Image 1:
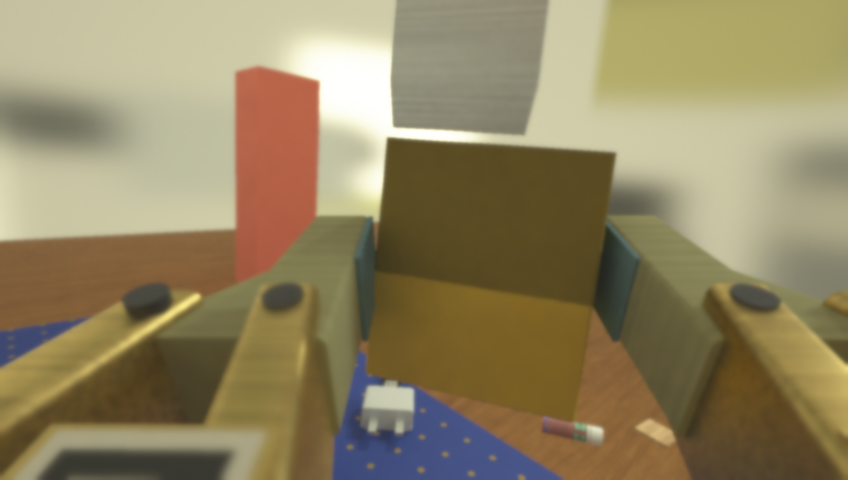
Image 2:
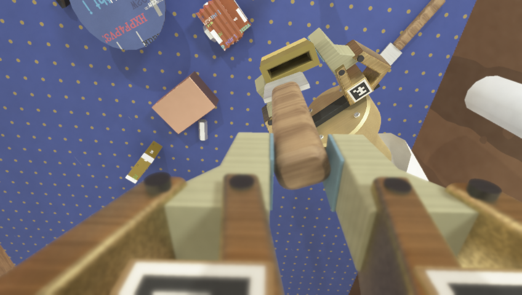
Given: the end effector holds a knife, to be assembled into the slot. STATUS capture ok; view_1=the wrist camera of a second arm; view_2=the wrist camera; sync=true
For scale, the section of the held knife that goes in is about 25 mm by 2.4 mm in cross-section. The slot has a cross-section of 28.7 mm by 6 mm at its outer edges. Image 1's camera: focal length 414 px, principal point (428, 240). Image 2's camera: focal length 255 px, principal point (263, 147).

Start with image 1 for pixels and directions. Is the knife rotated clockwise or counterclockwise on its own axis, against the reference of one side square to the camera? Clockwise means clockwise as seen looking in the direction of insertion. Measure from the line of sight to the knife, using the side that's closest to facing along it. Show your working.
Across its leading end, its midline runs from (393, 128) to (524, 134)
Square to the camera, that would run from (387, 124) to (524, 138)
So it's rolled about 18° clockwise
Final answer: clockwise
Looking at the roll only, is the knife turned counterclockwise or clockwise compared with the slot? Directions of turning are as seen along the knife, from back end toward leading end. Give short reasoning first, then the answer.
Across its leading end, its midline runs from (393, 128) to (524, 134)
Matched to the slot, that would run from (391, 127) to (525, 135)
So it's rolled about 4° clockwise
Final answer: clockwise
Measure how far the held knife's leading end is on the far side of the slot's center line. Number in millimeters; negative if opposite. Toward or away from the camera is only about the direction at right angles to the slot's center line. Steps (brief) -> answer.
Leading end at (455, 131), slot at (497, 149)
Gap along the axis ≈ 1.8 mm
Pushed straight in, it lands at (454, 142)
Its miss has a component of 3.0 px closer to the camera
Scale that way ≈ 0.69 px/mm
Offset = 3.0 / 0.69 = 4.3 mm
Final answer: -4.3
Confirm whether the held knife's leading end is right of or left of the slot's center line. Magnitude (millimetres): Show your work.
Leading end at (455, 131), slot at (497, 149)
Gap along the axis ≈ 1.8 mm
Pushed straight in, it lands at (454, 142)
Its miss has a component of 44.1 px left
Scale that way ≈ 5.86 px/mm
Offset = 44.1 / 5.86 = 7.5 mm
Final answer: left, 7.5 mm
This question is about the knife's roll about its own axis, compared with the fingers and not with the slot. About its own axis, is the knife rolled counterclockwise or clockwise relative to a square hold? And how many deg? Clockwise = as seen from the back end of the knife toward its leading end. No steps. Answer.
counterclockwise, 20 deg
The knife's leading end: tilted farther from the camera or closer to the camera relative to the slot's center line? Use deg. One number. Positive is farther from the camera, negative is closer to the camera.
0
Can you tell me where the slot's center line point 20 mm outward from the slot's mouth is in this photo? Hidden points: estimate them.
(512, 29)
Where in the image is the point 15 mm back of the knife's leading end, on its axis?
(465, 37)
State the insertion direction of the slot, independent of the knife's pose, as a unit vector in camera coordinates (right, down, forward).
[-0.10, 0.99, 0.12]
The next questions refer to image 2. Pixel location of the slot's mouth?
(289, 65)
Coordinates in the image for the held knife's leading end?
(283, 78)
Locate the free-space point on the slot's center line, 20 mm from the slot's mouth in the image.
(291, 71)
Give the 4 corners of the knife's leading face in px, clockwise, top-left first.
(266, 83), (299, 71), (300, 73), (267, 85)
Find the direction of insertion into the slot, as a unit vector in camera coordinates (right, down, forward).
[0.03, -0.46, 0.89]
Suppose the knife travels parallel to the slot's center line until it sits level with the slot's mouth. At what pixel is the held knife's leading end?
(283, 77)
